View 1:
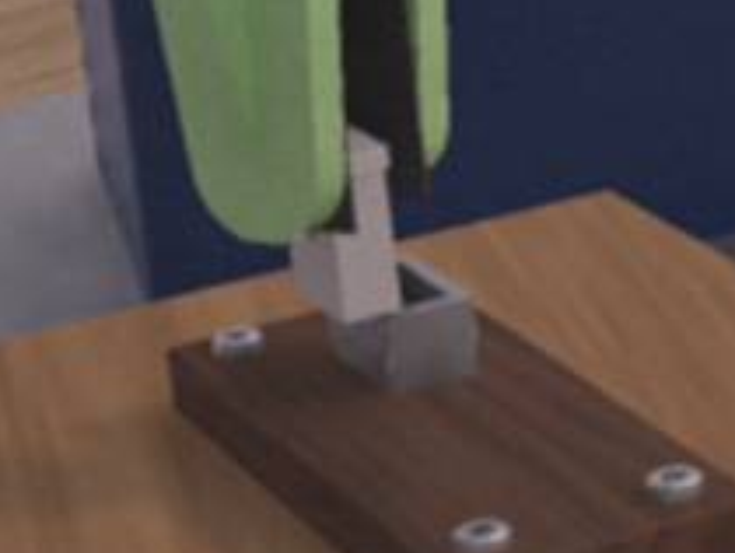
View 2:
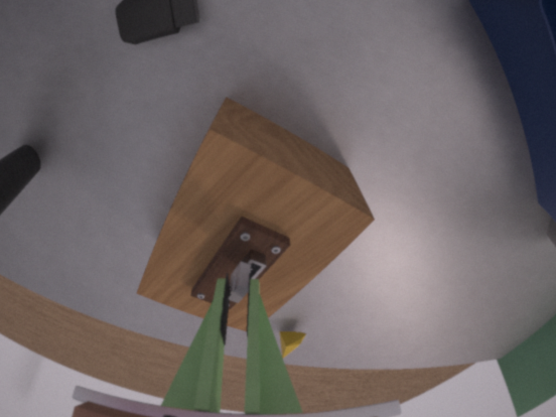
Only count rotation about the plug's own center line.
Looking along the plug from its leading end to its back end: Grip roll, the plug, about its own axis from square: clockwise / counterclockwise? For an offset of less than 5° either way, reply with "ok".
Counterclockwise
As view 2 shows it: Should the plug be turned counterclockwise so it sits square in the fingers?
Yes
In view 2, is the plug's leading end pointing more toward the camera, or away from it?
Away
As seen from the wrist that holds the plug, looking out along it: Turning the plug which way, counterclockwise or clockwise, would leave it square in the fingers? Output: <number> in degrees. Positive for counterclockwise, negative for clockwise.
28.7
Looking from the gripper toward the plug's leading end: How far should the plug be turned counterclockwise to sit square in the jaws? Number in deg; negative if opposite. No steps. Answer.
28.7
